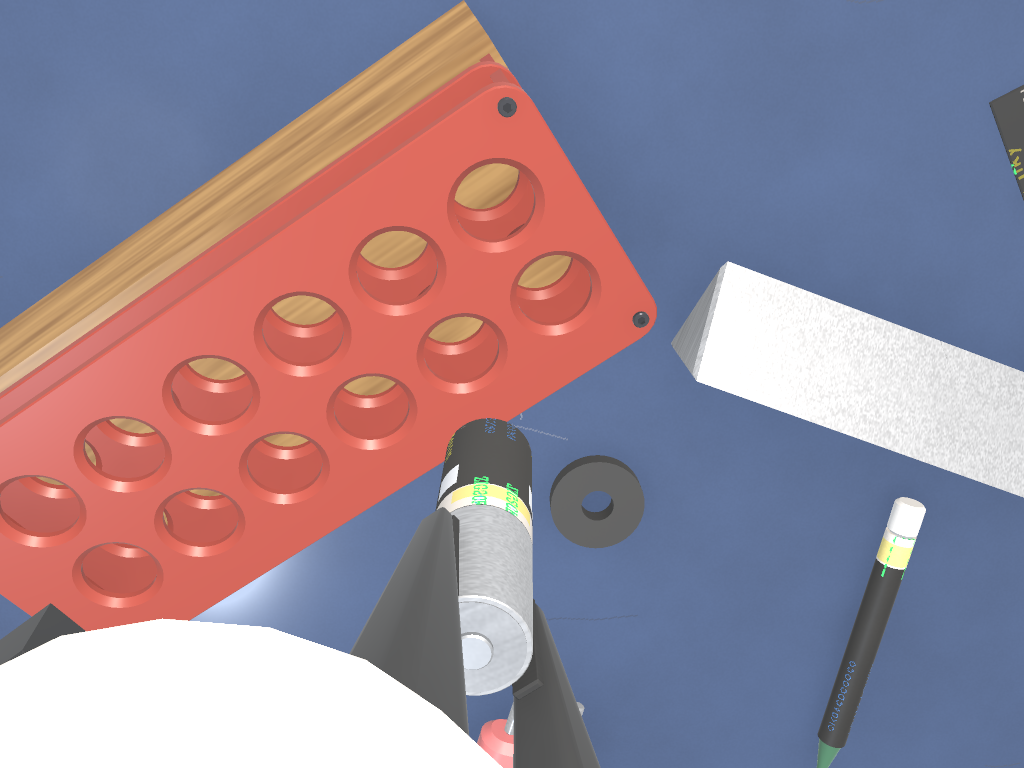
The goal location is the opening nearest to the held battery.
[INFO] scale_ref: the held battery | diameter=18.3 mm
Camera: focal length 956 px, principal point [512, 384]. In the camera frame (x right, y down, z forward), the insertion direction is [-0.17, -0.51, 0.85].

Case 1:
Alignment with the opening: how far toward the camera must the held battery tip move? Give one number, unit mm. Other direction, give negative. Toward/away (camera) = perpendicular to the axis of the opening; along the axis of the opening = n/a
0

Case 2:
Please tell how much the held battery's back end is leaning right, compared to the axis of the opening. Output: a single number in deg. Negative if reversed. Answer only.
-9

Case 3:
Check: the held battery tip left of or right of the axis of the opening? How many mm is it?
0 mm

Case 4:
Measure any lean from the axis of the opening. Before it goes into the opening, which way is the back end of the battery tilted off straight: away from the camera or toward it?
The back end is tilted 11° toward the camera.

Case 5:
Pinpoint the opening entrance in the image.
[462, 354]

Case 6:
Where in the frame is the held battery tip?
[489, 456]

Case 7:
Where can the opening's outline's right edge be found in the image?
[499, 344]

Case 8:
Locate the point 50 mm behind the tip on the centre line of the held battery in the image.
[477, 591]

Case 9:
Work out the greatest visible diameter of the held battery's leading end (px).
86 px

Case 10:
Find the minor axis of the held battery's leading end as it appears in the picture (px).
76 px

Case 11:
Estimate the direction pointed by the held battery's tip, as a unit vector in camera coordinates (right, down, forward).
[0.02, -0.37, 0.93]

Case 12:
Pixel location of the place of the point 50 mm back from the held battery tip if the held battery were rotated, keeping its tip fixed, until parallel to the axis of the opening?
[533, 625]

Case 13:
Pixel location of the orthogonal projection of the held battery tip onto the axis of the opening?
[489, 457]

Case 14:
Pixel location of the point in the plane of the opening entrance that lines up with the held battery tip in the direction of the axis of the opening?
[461, 353]
